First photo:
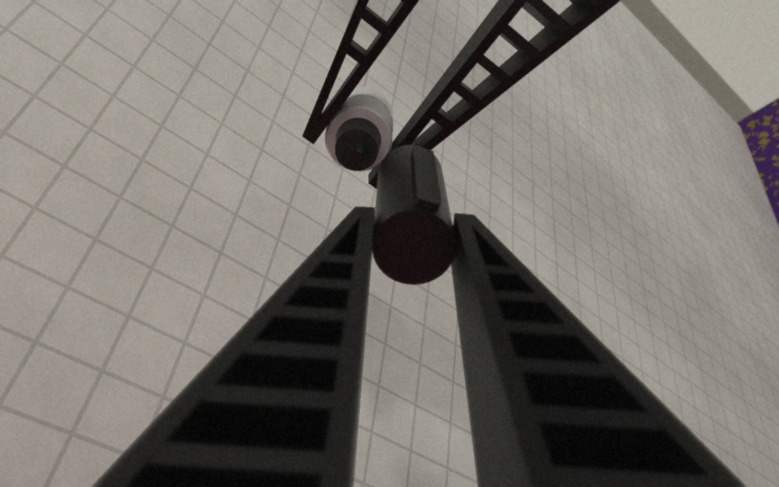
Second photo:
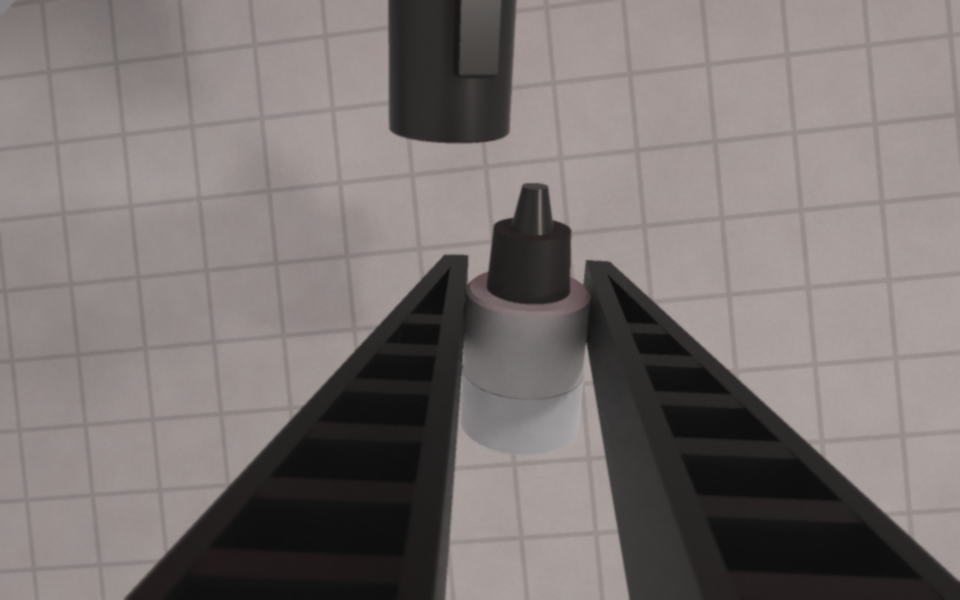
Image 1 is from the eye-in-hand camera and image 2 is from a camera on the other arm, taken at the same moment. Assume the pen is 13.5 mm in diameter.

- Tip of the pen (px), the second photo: (535, 186)
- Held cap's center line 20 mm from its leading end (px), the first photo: (411, 205)
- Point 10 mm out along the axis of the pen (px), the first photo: (352, 170)
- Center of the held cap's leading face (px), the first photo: (410, 175)
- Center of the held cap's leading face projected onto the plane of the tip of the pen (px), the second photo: (447, 195)
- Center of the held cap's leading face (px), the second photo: (449, 131)
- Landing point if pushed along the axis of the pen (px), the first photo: (409, 164)
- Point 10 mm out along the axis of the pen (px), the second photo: (539, 119)
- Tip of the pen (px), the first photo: (354, 158)
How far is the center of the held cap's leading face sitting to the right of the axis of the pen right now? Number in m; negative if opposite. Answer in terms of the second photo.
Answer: -0.0129
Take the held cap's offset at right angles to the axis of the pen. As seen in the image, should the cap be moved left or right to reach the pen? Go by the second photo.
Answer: Right
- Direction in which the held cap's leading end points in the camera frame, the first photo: [0.01, -0.44, 0.90]
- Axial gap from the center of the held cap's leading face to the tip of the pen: 0.0092 m
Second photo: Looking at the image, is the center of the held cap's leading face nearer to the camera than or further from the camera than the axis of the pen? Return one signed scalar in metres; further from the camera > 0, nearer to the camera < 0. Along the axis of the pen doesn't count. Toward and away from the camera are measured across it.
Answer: -0.0078
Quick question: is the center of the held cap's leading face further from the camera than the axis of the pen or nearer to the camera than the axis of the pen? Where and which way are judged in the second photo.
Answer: Nearer
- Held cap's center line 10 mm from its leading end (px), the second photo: (451, 56)
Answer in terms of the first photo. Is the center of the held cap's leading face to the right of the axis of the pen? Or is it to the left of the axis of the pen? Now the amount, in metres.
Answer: 0.0150 m right
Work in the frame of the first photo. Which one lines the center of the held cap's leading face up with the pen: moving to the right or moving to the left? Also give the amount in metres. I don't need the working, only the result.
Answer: 0.0150 m left
